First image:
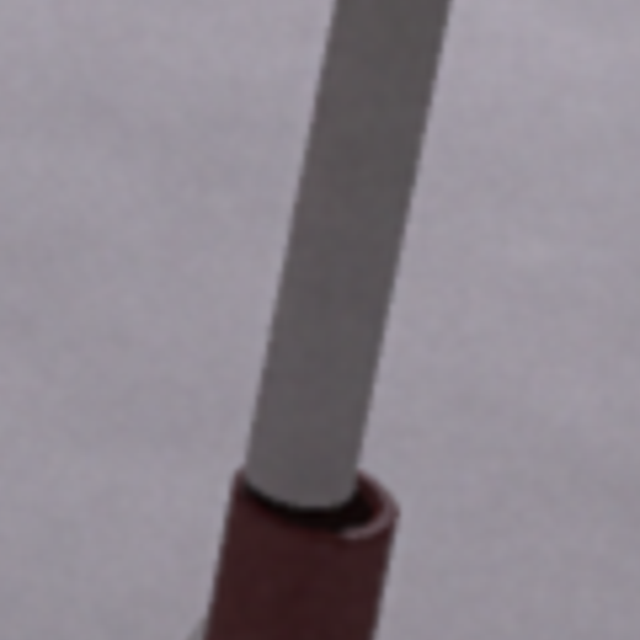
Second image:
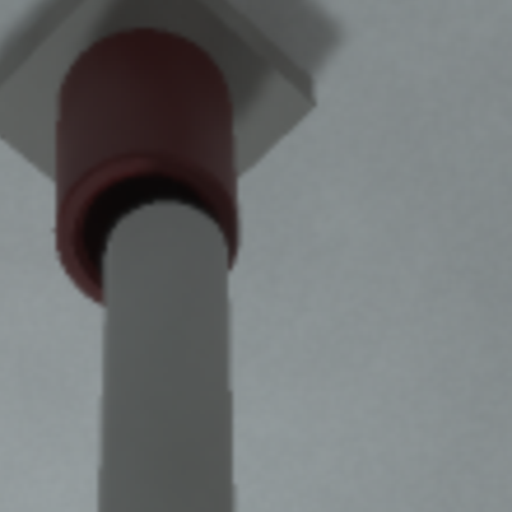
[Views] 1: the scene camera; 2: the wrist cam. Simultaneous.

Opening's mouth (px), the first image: (315, 495)
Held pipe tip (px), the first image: (298, 477)
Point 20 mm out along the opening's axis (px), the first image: (355, 285)
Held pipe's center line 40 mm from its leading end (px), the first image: (383, 48)
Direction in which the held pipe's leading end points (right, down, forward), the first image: [-0.16, 0.95, 0.27]
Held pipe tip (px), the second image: (167, 257)
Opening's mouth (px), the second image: (147, 238)
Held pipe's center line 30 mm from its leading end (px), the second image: (166, 486)
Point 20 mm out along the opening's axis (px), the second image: (151, 381)
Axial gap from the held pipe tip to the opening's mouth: 1 mm
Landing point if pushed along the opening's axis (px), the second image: (166, 248)
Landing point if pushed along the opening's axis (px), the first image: (295, 490)

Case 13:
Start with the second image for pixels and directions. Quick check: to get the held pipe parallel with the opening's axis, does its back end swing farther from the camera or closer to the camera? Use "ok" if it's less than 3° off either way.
ok

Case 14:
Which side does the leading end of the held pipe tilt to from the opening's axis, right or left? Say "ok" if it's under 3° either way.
ok

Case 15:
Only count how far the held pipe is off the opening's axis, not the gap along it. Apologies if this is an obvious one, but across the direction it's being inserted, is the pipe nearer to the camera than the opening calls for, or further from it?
further

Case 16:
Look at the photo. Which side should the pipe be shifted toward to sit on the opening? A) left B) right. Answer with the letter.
A

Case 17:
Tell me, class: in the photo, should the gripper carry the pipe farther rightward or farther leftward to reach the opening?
It should carry it farther leftward.
